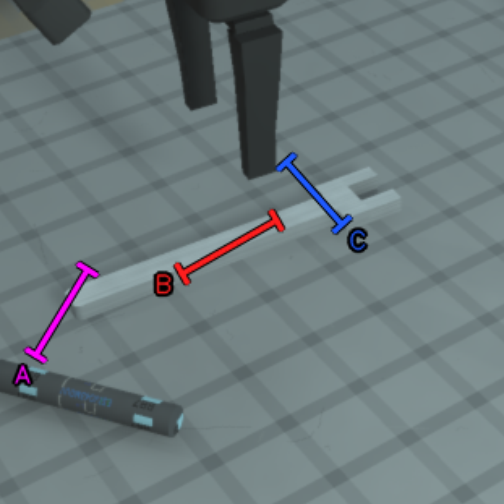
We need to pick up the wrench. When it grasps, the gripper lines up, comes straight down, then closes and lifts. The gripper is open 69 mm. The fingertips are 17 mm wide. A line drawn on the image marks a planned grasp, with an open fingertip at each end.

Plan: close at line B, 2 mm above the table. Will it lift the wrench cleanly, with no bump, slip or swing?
No.
